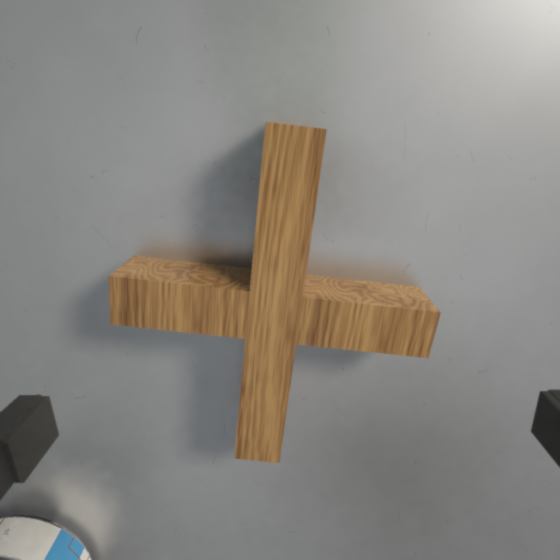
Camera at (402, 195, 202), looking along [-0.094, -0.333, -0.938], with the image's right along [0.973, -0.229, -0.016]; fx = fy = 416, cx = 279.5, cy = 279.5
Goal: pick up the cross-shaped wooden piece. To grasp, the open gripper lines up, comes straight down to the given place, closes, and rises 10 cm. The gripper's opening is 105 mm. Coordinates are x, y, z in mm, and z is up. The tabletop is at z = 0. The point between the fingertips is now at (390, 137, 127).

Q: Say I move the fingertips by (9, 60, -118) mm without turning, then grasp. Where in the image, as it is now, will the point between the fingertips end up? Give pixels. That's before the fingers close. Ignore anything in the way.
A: (279, 122)

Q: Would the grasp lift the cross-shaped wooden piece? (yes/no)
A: yes

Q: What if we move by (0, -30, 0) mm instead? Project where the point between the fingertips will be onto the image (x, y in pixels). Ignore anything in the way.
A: (319, 513)

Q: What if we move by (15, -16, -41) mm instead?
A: (345, 364)
